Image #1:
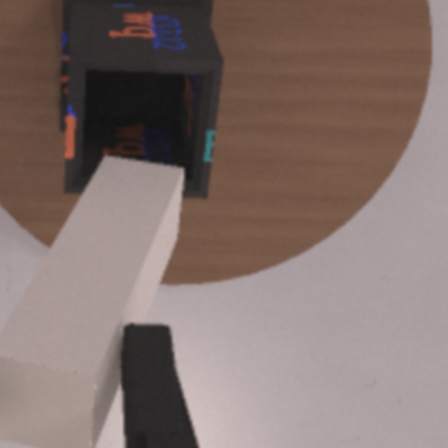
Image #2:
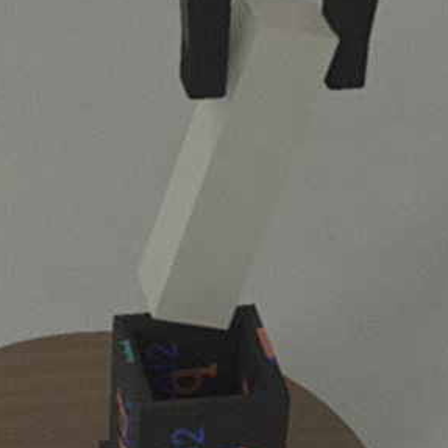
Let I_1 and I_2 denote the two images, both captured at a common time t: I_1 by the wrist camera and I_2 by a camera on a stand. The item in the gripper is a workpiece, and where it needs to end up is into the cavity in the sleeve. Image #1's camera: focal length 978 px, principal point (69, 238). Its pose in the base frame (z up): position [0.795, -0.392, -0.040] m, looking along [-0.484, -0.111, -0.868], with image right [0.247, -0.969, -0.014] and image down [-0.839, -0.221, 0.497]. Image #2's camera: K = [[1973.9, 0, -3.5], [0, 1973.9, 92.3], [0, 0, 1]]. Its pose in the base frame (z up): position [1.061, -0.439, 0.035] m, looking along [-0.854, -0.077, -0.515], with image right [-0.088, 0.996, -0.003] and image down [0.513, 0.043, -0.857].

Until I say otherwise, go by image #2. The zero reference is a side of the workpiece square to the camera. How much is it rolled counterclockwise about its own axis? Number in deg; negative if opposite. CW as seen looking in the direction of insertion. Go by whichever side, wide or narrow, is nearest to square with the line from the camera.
23
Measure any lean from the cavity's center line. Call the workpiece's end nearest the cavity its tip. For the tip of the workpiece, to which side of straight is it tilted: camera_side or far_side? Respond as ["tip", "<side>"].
["tip", "camera_side"]
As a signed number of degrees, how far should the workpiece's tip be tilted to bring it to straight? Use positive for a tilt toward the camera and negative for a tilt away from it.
-5°
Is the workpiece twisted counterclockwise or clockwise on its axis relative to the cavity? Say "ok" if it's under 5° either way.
ok
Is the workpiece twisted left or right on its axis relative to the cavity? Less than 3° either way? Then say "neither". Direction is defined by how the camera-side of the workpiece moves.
neither
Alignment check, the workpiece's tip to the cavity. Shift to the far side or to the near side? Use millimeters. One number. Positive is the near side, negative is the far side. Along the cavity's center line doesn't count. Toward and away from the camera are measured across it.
14.1
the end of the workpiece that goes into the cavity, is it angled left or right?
left
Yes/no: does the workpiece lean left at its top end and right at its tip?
no
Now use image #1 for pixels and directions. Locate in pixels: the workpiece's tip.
(141, 197)
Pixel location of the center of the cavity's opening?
(140, 129)
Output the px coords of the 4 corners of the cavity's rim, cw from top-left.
(85, 72), (204, 77), (192, 183), (80, 179)
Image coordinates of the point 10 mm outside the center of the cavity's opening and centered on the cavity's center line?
(143, 148)
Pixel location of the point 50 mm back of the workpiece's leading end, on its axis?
(81, 323)
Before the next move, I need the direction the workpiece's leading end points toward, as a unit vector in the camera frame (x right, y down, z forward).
[0.28, -0.49, 0.82]
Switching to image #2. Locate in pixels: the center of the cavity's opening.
(199, 354)
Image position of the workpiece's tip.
(181, 300)
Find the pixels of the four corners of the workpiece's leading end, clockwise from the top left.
(137, 273), (209, 284), (227, 329), (152, 318)
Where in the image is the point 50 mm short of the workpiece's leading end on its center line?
(251, 112)
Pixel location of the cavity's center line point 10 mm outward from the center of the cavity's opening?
(201, 318)
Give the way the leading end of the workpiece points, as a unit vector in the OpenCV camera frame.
[-0.26, 0.86, 0.44]
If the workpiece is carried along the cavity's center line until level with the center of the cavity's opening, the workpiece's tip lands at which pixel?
(181, 314)
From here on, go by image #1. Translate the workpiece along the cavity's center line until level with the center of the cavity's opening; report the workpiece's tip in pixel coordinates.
(140, 189)
